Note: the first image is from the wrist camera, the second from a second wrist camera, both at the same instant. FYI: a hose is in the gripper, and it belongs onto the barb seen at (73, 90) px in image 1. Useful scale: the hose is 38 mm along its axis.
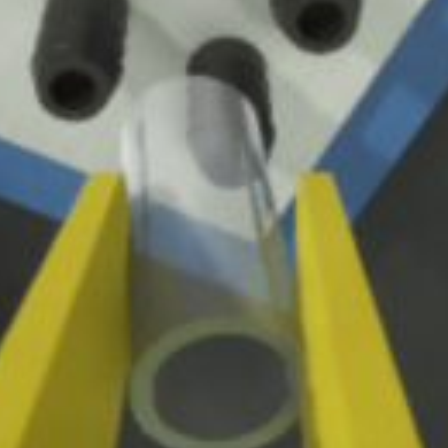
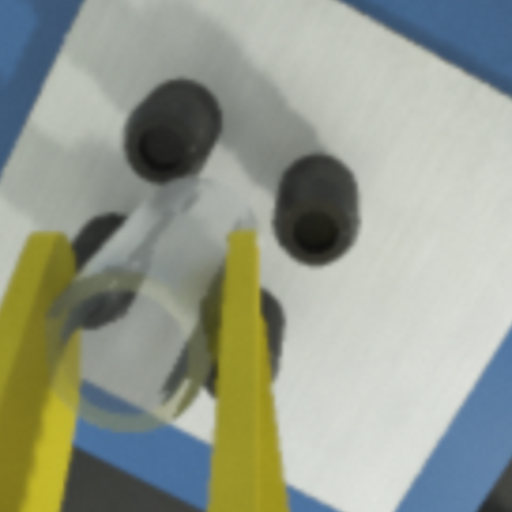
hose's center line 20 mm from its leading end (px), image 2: (164, 291)
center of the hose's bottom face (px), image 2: (197, 240)
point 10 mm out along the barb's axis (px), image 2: (314, 254)
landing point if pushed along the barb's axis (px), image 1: (190, 95)
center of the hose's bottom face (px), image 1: (190, 133)
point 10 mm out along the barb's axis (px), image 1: (65, 137)
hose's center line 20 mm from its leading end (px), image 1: (204, 246)
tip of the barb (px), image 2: (315, 232)
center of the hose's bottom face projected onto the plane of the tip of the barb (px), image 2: (204, 223)
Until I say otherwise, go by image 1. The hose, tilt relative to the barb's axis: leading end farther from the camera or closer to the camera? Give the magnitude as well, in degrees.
0.6 degrees farther
